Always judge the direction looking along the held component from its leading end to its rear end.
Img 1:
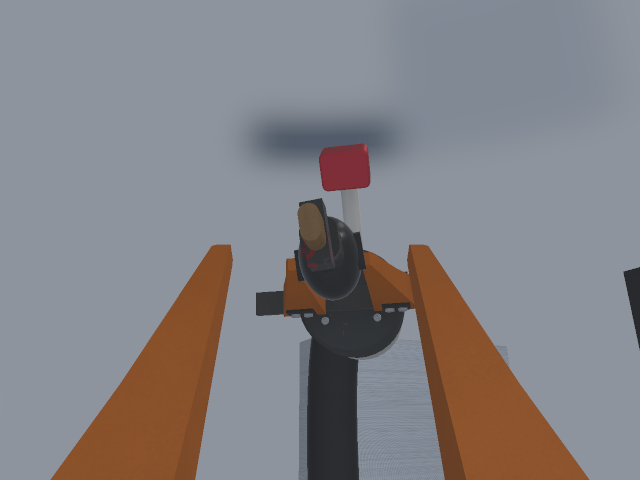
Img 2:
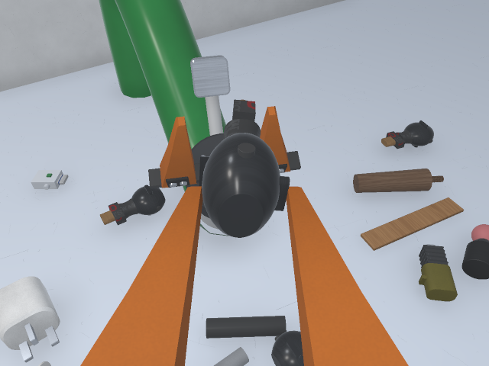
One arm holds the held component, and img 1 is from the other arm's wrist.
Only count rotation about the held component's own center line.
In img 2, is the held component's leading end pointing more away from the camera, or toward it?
Away
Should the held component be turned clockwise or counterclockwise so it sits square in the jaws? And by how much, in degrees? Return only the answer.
Clockwise, 6 degrees
